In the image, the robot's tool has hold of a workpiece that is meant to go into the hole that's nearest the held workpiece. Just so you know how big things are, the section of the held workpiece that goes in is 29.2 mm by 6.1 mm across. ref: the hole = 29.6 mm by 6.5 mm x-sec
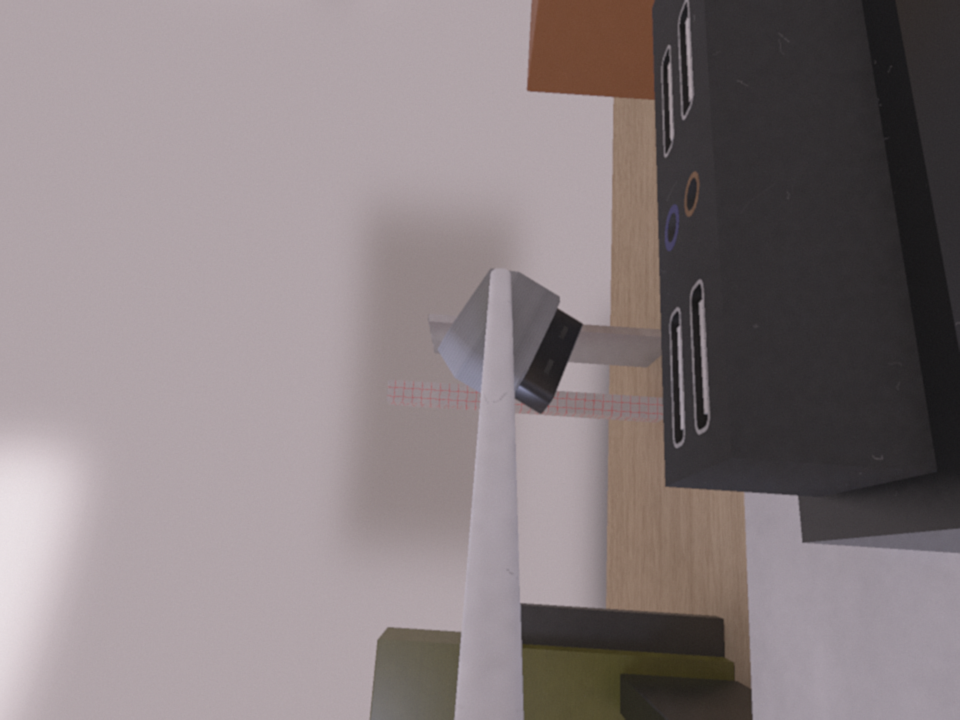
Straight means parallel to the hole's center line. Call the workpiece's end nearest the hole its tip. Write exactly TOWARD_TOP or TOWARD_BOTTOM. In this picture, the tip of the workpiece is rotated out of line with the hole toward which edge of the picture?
TOWARD_BOTTOM
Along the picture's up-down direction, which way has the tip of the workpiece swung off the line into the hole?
Downward
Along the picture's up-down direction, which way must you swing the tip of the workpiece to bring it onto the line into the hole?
Upward
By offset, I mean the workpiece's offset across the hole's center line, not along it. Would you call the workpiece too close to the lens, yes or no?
Yes
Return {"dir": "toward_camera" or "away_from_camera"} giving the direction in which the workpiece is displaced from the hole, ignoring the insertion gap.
{"dir": "toward_camera"}
